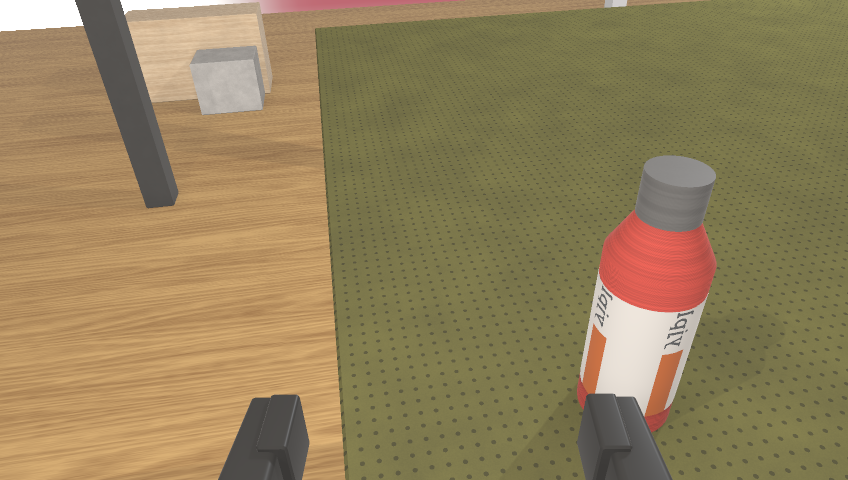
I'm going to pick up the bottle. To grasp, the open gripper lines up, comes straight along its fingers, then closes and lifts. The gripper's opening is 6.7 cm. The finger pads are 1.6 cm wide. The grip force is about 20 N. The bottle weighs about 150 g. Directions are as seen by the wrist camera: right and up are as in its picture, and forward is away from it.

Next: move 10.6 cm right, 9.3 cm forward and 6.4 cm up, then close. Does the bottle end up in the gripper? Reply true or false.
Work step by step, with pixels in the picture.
Open fingertips: (615, 190) and (783, 188)
Their height above the table: 13.8 cm
Way in: clear.
The fingers overlap it by 0.4 cm from their tips.
They only catch its edge, so the first finger pushes it aside.
Answer: false
